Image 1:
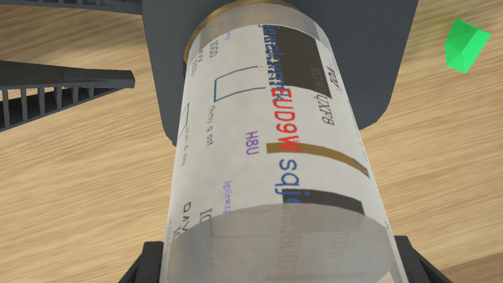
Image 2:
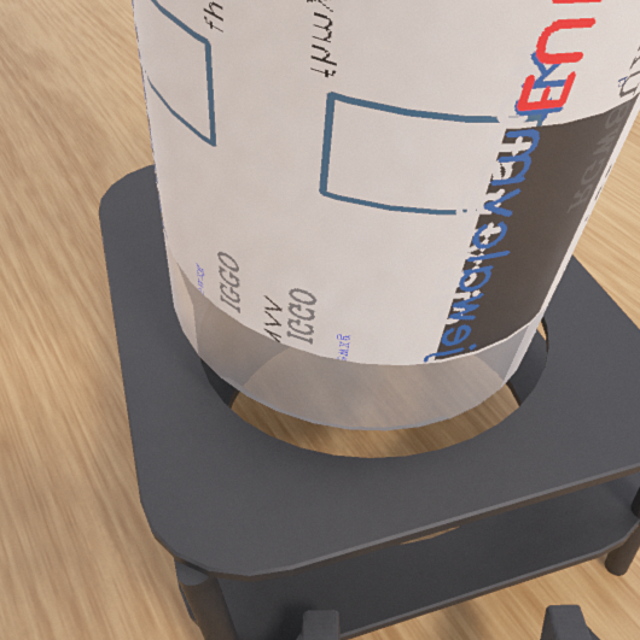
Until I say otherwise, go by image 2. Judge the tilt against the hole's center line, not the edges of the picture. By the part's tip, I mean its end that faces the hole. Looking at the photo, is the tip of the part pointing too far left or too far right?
It's pointing too far left.
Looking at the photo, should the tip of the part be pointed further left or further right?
It should be pointed further right.
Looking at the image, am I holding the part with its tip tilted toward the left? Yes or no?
Yes
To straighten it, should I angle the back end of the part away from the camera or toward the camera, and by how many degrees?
Away from the camera, 6 degrees
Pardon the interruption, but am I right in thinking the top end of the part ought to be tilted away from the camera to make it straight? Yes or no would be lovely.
Yes
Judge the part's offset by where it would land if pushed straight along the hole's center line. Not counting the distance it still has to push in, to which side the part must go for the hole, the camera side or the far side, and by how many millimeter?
To the camera side, 0.7 mm.
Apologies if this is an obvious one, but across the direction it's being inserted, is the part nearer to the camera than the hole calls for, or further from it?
further
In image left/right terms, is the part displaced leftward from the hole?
Yes
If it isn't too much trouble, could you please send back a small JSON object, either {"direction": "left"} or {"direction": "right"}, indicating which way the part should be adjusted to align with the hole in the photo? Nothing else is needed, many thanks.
{"direction": "right"}
